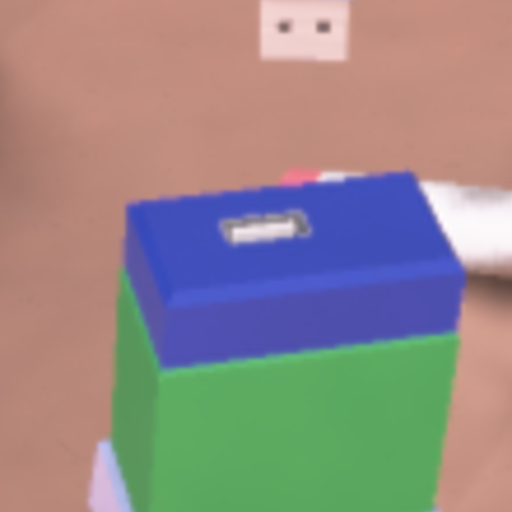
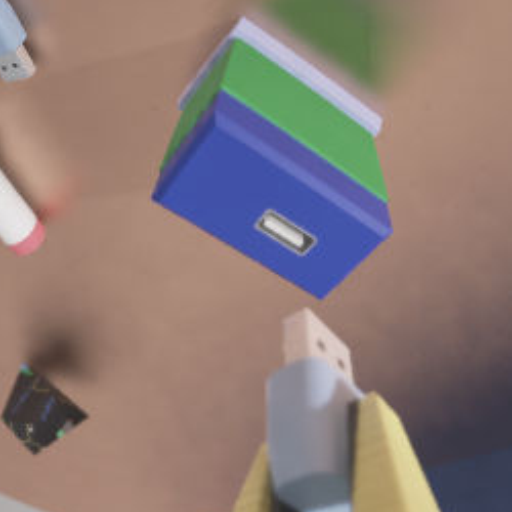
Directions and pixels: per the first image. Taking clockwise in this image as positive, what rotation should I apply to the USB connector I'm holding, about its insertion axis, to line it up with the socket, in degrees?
-16°
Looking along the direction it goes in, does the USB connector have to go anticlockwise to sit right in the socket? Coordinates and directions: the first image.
Yes
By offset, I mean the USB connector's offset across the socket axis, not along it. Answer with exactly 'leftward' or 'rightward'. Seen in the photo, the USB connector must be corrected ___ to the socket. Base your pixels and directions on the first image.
leftward
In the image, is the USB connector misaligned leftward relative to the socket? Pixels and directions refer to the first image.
No
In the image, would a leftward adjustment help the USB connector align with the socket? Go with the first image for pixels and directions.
Yes
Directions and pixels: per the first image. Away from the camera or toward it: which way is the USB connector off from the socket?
toward
